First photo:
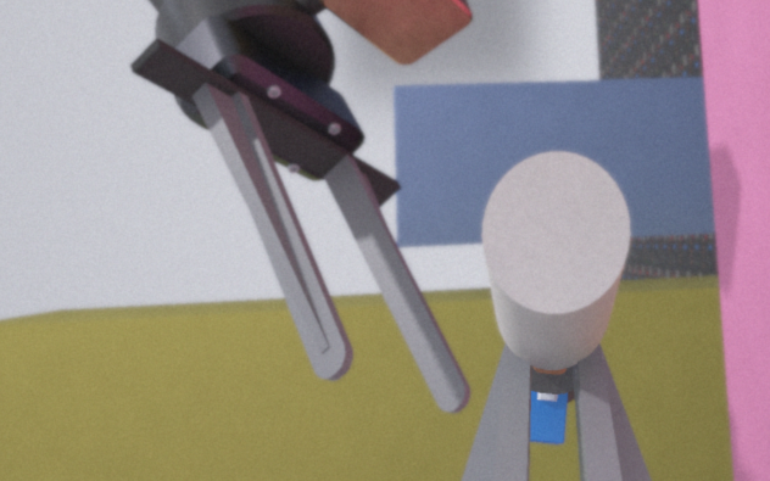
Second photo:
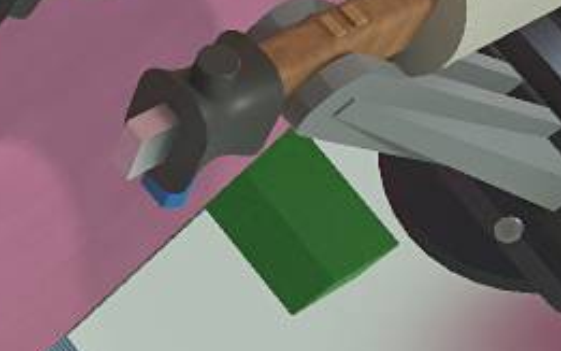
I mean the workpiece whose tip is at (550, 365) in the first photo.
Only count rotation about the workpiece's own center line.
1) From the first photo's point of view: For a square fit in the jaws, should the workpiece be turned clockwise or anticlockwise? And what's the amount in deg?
5° anticlockwise
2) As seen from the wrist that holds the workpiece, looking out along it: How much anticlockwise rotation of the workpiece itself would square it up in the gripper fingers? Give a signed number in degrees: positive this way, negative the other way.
5
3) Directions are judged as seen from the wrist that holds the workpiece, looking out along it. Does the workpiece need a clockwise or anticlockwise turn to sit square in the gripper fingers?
anticlockwise
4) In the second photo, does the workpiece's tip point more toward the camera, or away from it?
toward
